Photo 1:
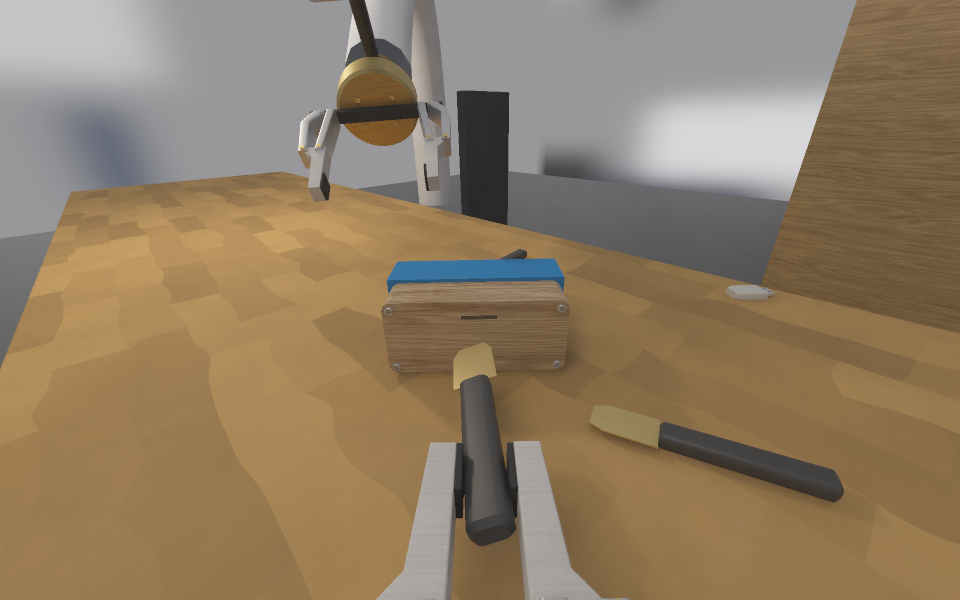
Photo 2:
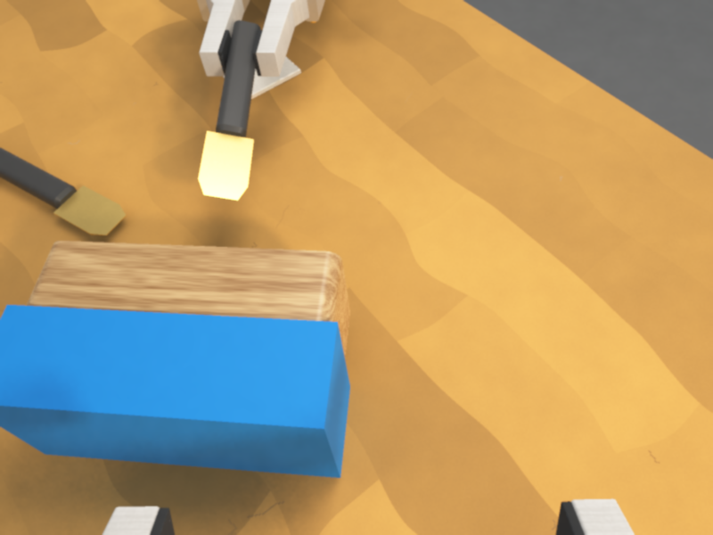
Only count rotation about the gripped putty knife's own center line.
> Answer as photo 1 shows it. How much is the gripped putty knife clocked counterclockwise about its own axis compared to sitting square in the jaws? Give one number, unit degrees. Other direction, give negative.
18.7

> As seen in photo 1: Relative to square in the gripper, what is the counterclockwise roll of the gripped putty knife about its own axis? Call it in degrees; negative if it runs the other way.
18.7

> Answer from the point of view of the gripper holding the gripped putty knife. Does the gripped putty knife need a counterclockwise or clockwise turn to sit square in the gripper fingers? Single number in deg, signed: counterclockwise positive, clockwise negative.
-18.7

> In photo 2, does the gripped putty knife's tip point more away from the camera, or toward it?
toward
